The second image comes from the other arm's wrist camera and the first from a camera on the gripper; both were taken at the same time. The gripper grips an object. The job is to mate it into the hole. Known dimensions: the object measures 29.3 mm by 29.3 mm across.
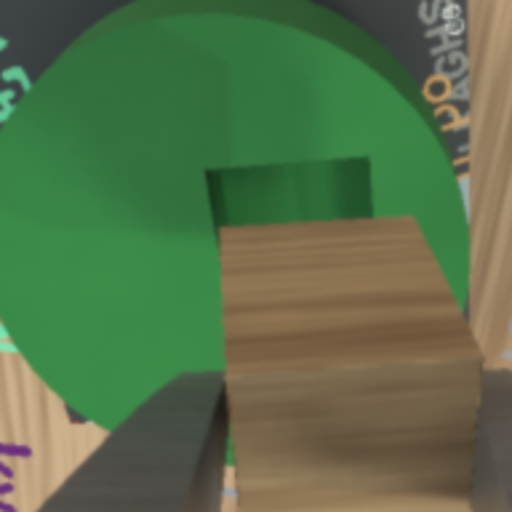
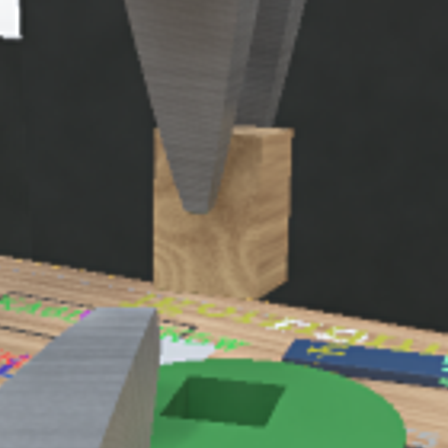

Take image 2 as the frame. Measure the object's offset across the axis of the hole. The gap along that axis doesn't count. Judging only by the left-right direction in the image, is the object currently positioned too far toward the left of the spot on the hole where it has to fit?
Yes
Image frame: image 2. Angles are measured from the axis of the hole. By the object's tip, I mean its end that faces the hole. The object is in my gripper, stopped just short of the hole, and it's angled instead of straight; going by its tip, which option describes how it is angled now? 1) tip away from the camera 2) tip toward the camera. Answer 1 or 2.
2
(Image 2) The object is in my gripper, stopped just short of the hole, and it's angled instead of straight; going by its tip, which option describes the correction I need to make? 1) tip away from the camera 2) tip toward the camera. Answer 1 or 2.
1
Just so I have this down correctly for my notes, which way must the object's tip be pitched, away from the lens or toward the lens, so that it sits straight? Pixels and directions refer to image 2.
Away
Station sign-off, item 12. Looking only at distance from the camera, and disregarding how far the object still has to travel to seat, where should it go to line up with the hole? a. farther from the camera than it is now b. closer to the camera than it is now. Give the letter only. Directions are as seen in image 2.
b
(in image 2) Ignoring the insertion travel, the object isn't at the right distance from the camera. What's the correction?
Bring it closer to the camera.
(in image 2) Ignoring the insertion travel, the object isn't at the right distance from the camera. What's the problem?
It's too far from the camera.
